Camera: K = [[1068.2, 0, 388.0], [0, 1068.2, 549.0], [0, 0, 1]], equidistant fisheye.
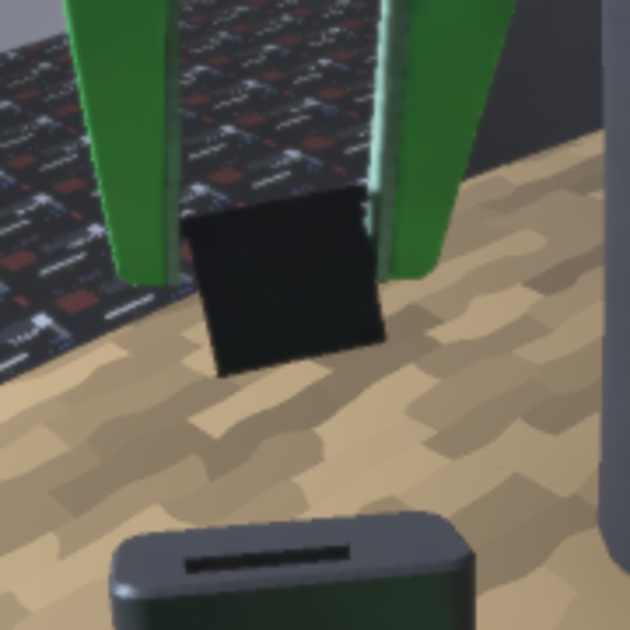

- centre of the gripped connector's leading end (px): (301, 357)
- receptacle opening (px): (269, 559)
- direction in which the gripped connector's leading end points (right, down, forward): [0.17, 0.92, 0.36]
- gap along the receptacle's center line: 23.1 mm
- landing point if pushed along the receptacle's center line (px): (309, 553)
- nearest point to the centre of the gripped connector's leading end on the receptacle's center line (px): (258, 361)
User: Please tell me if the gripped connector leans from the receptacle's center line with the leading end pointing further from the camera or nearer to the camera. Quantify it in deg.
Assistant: further, 1.1°
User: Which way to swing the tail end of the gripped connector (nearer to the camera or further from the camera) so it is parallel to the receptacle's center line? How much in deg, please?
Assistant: further, 1.1°
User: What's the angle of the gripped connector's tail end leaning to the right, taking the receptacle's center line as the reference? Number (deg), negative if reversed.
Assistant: -8.8
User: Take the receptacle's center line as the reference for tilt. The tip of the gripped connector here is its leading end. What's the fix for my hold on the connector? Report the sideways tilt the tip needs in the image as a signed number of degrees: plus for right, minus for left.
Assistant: -8.8°
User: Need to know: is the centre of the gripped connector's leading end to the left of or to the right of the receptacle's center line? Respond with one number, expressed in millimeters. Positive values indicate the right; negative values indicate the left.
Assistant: +4.7
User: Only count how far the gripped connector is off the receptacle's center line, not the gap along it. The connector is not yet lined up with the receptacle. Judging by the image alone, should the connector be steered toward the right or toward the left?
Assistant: Toward the left
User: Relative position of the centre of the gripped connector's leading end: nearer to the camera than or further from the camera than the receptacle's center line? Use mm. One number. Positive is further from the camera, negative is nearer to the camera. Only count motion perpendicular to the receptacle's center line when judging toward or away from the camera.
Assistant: +1.0
